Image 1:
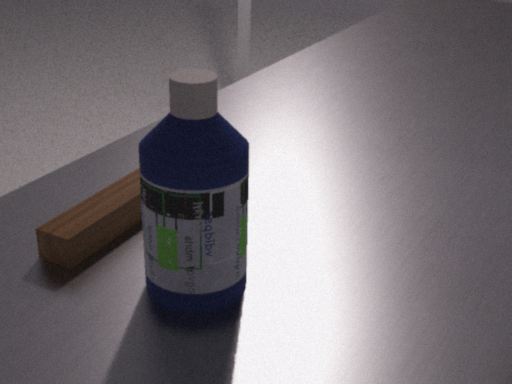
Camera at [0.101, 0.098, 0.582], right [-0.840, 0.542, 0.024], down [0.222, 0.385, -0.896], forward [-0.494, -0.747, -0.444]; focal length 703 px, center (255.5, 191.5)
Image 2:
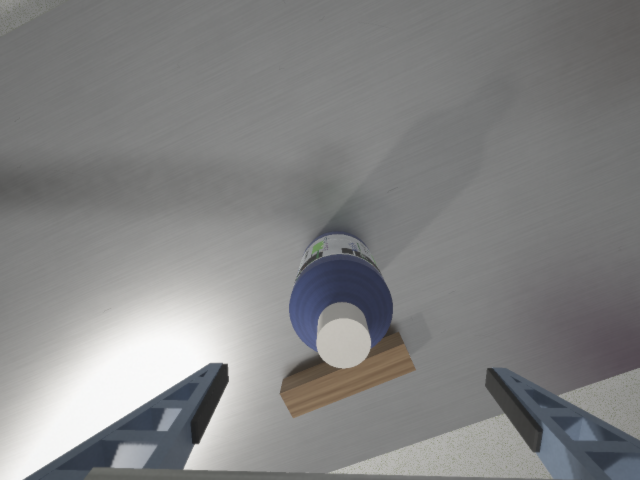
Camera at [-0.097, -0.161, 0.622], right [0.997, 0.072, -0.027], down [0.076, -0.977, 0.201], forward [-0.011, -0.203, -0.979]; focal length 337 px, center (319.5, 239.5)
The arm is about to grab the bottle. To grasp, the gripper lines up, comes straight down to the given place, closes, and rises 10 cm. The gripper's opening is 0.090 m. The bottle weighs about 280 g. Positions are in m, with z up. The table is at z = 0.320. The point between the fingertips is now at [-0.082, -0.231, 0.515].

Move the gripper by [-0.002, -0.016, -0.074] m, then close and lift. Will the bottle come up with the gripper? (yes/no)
yes
